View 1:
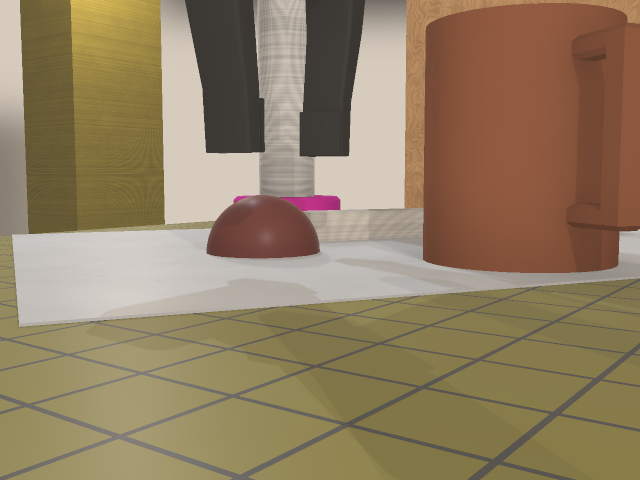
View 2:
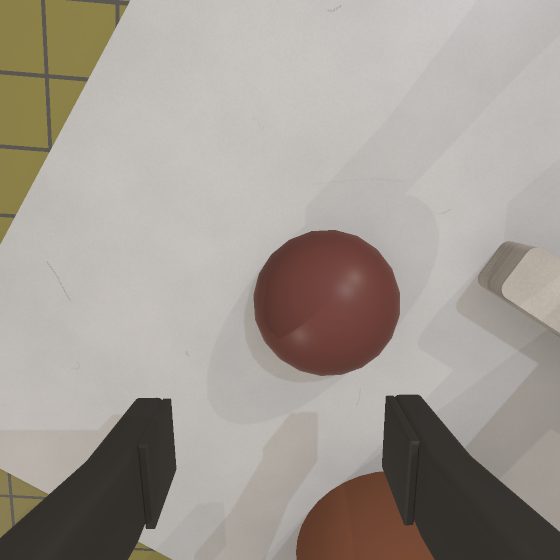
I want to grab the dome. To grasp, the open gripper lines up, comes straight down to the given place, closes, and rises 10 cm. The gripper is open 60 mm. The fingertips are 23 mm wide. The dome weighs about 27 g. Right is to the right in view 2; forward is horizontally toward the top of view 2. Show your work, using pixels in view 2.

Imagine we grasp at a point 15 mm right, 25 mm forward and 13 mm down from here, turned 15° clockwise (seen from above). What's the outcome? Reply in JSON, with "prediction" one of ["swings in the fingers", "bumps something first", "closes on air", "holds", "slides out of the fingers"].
Open fingertips: (232, 311) and (420, 357)
Their height above the table: 34 mm
Way in: clear.
Between the pads: nothing. They close 6 mm short of it.
Answer: {"prediction": "closes on air"}
